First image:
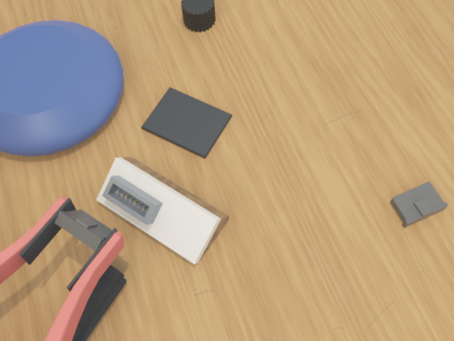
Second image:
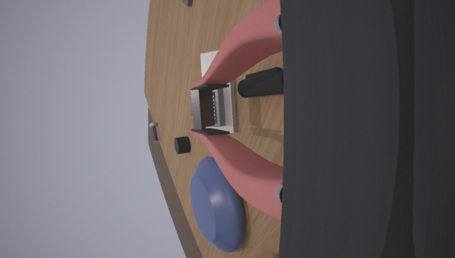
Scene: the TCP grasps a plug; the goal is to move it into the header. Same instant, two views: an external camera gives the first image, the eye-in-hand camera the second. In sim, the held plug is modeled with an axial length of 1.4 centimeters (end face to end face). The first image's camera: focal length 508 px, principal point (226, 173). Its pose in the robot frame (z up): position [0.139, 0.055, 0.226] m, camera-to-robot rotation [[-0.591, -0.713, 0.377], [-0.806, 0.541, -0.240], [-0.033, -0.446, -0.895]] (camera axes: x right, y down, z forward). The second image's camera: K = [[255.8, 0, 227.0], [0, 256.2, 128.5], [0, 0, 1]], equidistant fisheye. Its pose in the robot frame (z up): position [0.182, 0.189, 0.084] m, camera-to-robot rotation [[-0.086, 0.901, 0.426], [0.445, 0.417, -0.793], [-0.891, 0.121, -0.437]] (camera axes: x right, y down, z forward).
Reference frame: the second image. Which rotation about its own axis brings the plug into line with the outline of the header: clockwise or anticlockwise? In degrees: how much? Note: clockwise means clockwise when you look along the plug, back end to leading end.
0 degrees
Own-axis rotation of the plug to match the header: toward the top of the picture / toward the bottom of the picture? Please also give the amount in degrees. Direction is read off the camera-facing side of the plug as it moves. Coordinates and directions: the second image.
0 degrees
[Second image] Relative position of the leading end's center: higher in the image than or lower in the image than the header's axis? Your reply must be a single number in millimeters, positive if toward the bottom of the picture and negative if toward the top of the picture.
0
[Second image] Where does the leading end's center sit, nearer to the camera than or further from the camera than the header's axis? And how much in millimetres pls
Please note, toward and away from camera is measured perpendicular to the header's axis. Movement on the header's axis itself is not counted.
11 mm nearer
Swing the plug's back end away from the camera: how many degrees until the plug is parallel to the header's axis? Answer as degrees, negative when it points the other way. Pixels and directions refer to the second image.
0
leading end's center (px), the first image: (97, 226)
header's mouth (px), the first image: (128, 200)
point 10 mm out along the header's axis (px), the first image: (116, 202)
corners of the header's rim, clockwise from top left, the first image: (112, 183), (149, 206), (144, 217), (107, 194)
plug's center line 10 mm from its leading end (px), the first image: (83, 229)
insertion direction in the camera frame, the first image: [0.33, -0.03, 0.94]
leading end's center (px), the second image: (210, 107)
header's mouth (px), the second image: (212, 107)
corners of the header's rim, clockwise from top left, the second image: (207, 92), (214, 91), (217, 123), (210, 123)
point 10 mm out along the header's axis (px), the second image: (203, 108)
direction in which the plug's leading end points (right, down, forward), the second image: [0.51, -0.15, 0.85]
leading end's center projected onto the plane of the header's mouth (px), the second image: (226, 105)
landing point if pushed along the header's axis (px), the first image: (120, 221)
